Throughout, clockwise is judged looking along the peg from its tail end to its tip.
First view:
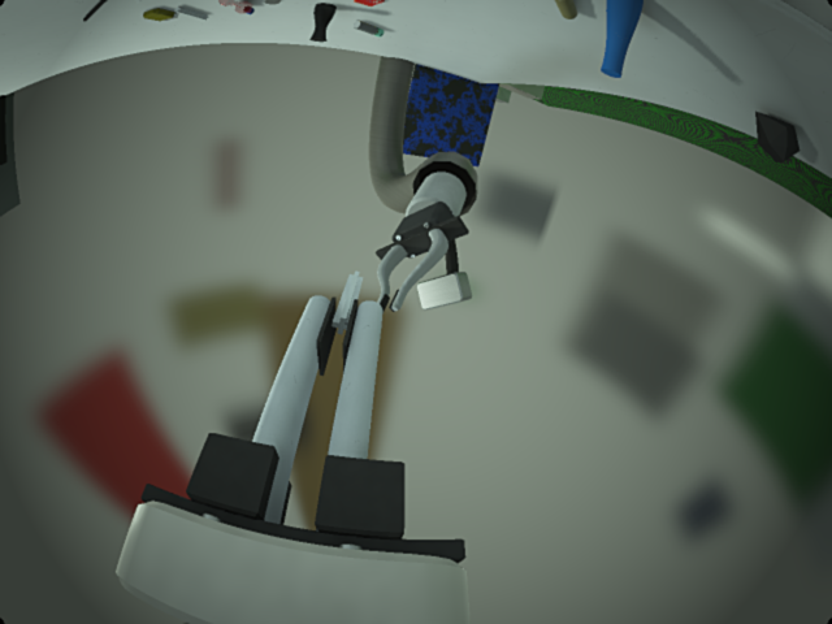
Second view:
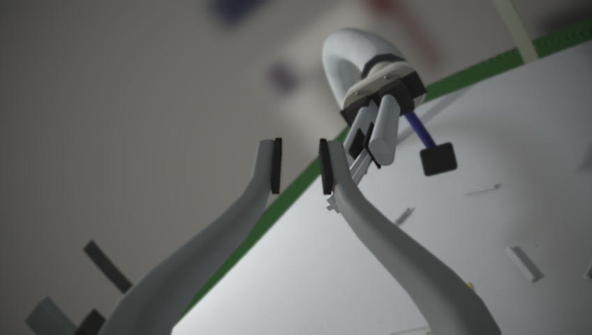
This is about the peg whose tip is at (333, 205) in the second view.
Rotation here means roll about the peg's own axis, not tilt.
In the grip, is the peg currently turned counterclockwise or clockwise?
Clockwise

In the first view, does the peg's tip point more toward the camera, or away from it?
Away
